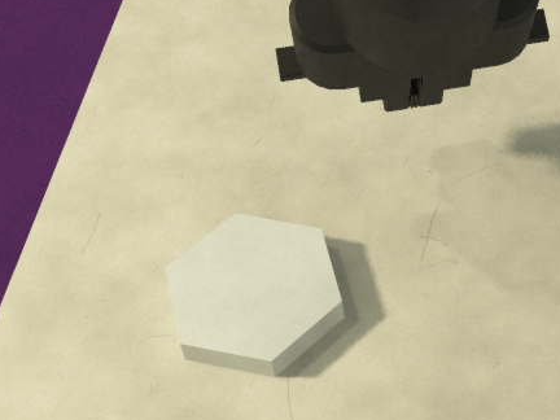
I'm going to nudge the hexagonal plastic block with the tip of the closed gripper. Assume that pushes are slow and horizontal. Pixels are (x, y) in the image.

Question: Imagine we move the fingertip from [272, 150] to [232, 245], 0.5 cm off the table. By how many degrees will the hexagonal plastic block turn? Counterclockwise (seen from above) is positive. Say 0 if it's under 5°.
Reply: 18
